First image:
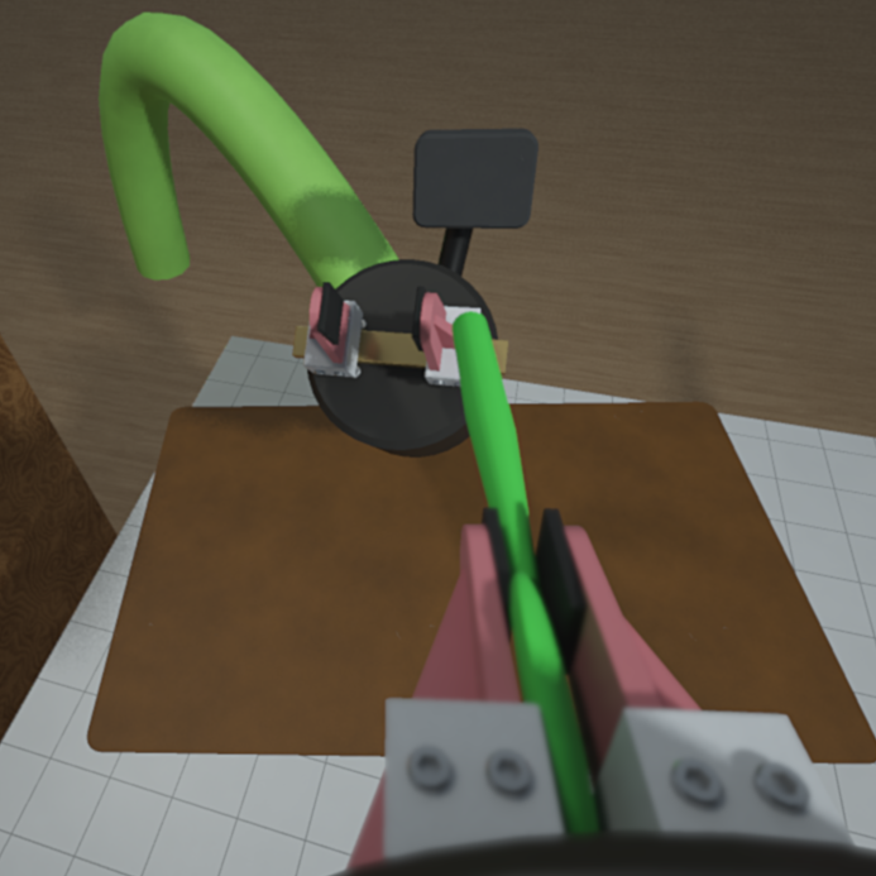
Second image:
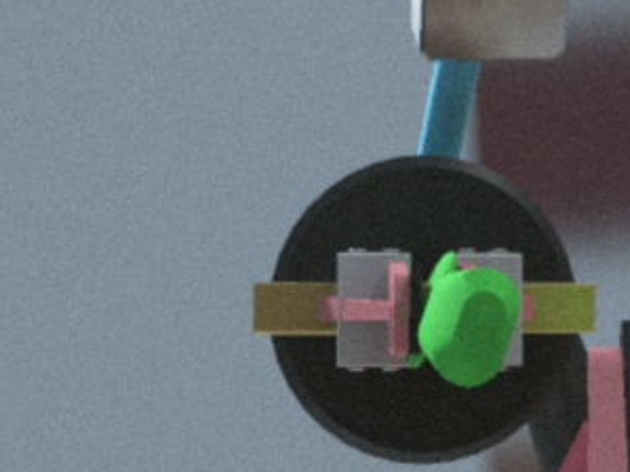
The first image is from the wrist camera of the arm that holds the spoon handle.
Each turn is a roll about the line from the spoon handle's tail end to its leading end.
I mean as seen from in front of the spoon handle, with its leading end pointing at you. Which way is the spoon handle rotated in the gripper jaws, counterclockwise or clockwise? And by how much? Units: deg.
19° clockwise
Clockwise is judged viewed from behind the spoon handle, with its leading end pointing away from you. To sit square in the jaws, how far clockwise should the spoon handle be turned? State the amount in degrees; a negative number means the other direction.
+19
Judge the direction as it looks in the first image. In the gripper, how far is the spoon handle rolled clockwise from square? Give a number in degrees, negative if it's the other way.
-19
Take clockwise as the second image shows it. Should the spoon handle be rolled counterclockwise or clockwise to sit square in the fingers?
Counterclockwise
